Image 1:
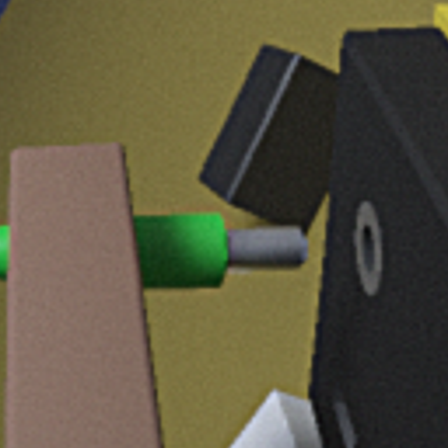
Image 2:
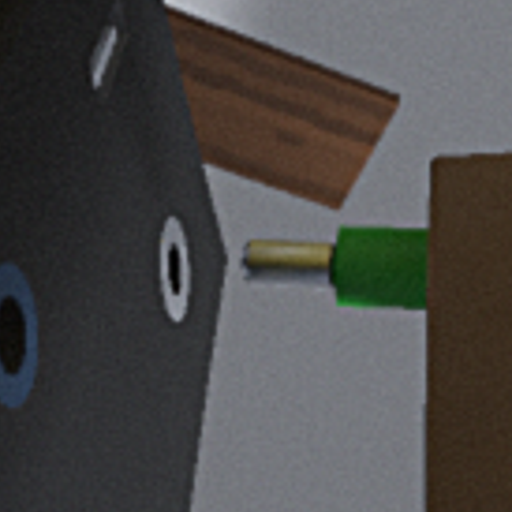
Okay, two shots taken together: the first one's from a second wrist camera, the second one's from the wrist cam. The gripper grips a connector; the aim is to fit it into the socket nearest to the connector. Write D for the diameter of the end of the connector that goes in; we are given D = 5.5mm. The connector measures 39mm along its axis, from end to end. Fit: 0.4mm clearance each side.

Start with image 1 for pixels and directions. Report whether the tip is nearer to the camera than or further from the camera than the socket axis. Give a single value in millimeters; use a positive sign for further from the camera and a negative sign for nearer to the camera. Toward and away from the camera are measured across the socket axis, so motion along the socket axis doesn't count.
0.7

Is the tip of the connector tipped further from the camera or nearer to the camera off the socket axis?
Further

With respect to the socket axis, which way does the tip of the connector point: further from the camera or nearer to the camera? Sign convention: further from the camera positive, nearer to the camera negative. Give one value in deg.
4.9

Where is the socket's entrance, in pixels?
(368, 248)

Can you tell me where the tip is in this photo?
(303, 248)

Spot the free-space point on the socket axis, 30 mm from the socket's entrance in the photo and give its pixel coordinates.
(132, 263)

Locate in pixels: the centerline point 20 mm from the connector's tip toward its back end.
(146, 252)

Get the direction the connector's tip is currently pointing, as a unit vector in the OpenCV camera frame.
[1.00, 0.01, 0.08]

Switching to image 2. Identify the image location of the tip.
(244, 261)

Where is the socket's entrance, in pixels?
(174, 269)

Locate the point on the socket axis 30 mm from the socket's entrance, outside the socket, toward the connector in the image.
(431, 257)

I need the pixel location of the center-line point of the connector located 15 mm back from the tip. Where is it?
(373, 267)

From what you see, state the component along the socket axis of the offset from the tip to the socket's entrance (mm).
8.3

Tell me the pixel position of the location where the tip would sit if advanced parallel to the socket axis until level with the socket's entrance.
(176, 263)

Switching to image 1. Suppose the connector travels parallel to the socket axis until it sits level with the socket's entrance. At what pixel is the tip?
(366, 243)
